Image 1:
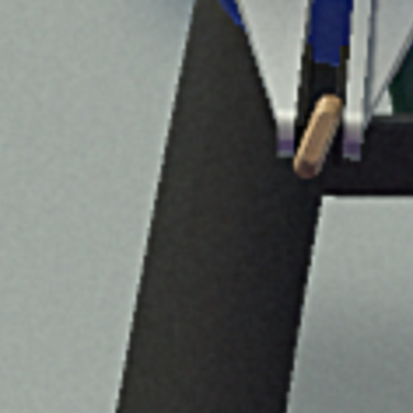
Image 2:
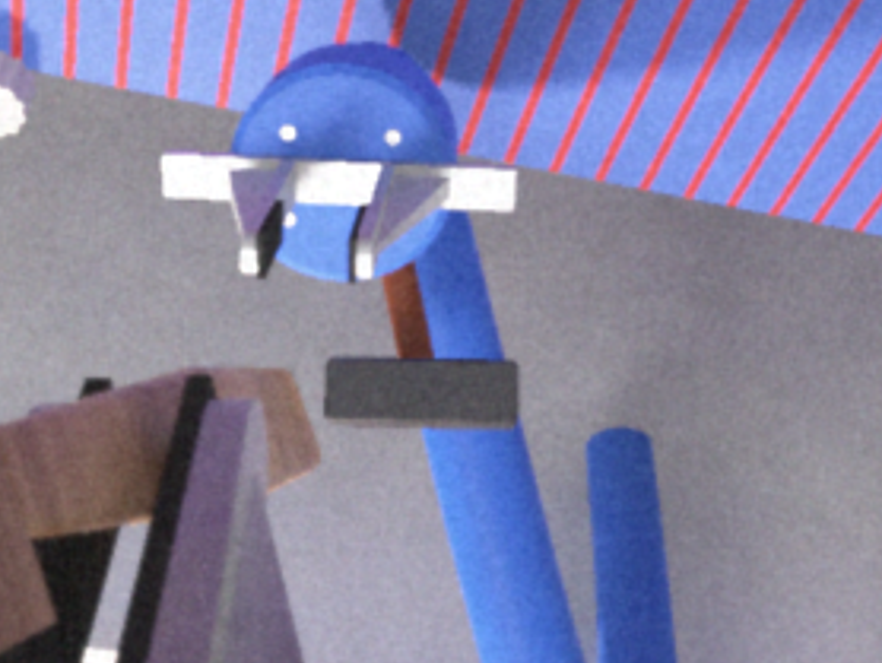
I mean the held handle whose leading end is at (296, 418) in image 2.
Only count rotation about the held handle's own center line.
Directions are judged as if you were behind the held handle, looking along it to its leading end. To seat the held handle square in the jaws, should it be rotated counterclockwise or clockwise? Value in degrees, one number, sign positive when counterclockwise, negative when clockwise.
-20
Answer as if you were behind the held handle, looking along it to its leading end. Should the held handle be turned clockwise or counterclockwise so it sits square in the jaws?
clockwise
